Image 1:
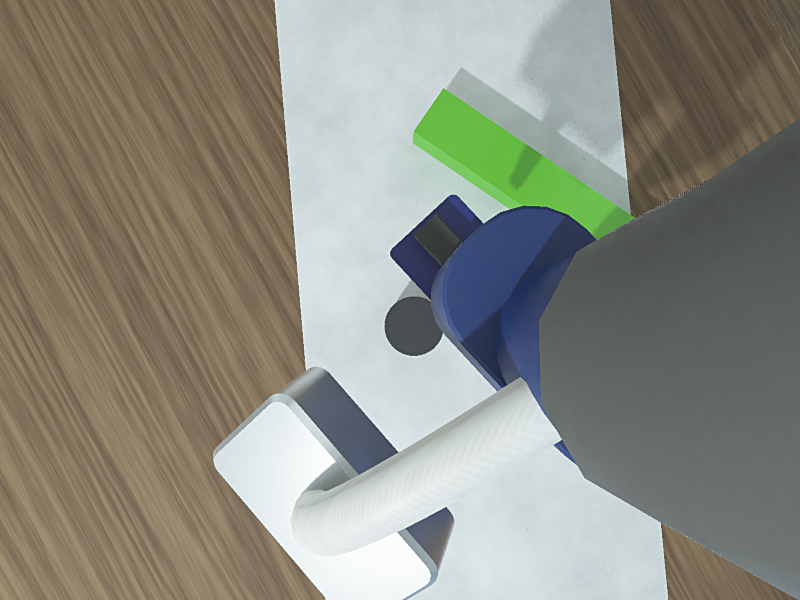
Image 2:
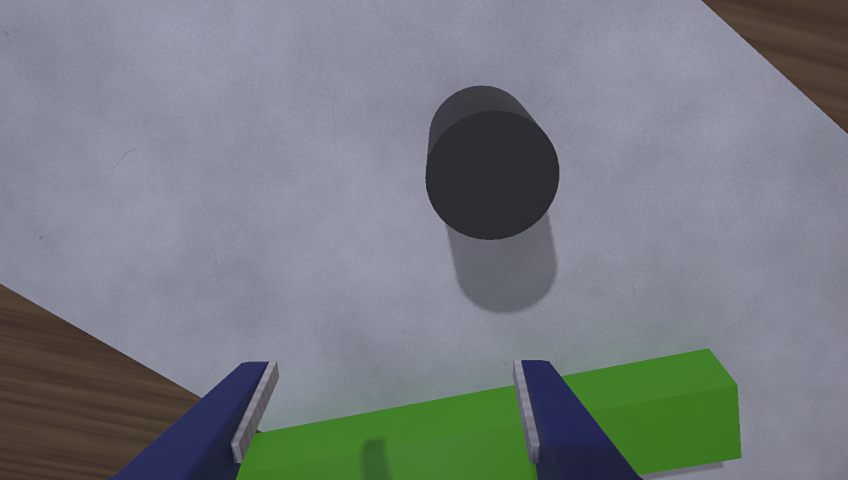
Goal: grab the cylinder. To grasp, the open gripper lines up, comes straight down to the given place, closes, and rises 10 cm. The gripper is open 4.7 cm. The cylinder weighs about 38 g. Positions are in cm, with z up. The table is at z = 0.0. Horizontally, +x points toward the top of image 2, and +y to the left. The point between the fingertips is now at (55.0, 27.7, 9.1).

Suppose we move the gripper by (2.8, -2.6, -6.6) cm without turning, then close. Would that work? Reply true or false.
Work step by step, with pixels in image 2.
Open fingertips: (419, 156) and (583, 153)
Their height above the table: 2.6 cm
Way in: clear.
The fingers overlap it by 2.1 cm from their tips.
Width at the pads: 3.3 cm
Once gripped, the pads press on it head-on.
Weight: about 38 g
Center of mass: (485, 155), 0.1 cm horizontally from the middle of where it's gripped
The pads can hold that.
Answer: true
